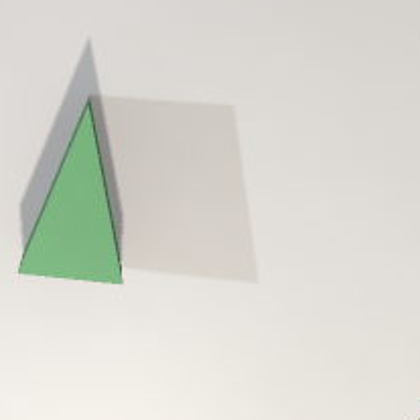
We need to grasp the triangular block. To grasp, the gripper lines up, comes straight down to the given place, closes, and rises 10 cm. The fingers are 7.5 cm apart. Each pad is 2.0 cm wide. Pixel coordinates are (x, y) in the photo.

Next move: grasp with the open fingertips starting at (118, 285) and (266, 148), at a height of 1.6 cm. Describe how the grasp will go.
A finger hits the triangular block on the way in.
